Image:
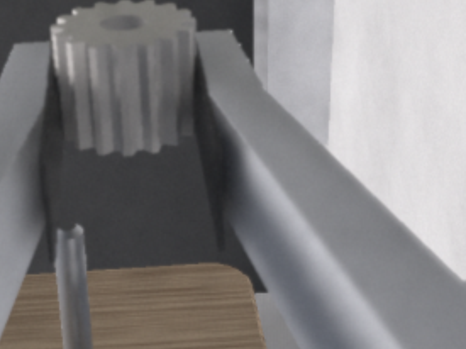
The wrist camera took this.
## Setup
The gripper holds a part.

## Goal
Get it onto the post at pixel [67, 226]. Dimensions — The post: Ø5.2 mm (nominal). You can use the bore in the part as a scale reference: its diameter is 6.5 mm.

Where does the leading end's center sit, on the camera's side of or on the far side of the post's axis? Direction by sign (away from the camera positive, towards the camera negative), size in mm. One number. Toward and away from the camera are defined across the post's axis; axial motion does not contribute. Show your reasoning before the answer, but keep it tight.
Leading end at (129, 125), post at (67, 226)
Gap along the axis ≈ 24.7 mm
Pushed straight on, it lands at (138, 269)
Its miss has a component of 49.3 px towards the camera
Scale that way ≈ 3.27 px/mm
Offset = 49.3 / 3.27 = 15.1 mm
Final answer: -15.1
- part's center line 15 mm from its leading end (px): (123, 27)
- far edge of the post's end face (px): (66, 221)
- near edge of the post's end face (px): (67, 230)
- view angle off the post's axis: 60 degrees
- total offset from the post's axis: 18.6 mm
